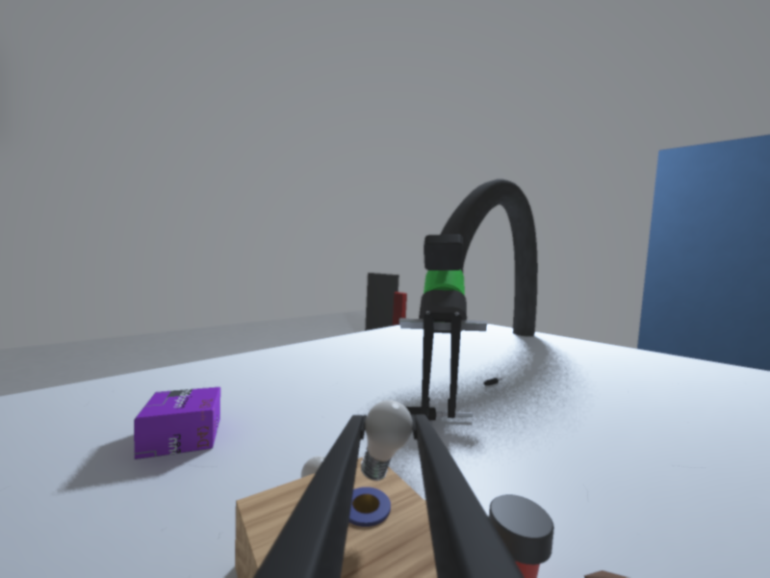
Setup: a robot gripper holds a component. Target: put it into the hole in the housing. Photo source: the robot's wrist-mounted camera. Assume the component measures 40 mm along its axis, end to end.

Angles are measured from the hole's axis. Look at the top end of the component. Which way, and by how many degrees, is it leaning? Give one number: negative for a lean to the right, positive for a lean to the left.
-13°

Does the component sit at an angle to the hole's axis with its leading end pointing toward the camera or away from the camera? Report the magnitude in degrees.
Away, 13°

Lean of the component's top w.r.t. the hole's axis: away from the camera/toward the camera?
Toward

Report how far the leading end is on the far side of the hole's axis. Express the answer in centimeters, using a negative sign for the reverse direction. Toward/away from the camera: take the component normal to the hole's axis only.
-0.32

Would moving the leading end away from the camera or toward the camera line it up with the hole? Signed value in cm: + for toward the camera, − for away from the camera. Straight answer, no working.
-0.32
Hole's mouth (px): (366, 503)
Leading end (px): (373, 470)
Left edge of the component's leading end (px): (360, 467)
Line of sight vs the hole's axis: 52°
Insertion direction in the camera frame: [-0.05, 1.00, 0.08]
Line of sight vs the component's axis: 45°
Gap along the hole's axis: 2.06 cm
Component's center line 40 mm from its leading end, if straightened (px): (376, 394)
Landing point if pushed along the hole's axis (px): (371, 507)
